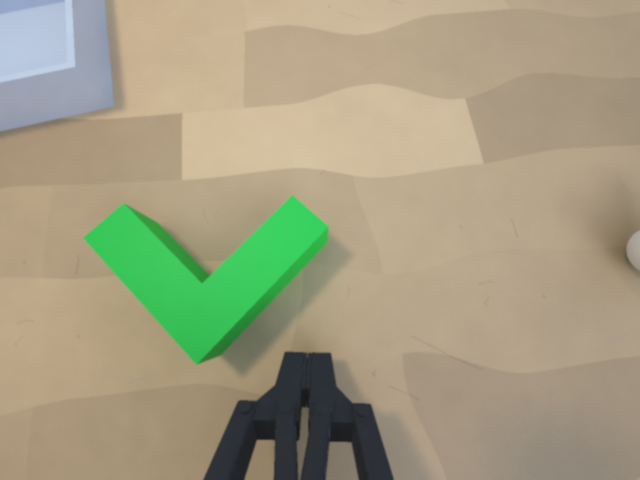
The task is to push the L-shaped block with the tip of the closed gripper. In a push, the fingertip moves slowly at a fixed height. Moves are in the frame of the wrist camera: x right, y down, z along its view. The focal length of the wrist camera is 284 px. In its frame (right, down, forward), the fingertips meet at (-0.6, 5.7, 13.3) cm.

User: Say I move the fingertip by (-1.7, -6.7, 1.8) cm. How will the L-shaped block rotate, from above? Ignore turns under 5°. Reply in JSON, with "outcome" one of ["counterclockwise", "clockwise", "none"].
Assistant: {"outcome": "counterclockwise"}

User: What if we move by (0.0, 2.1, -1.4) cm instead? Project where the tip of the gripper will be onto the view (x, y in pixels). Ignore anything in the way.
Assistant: (306, 426)

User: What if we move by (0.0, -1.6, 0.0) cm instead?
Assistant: (308, 328)

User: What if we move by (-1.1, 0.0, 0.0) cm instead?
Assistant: (284, 362)

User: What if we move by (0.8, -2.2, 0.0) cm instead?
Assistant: (324, 316)
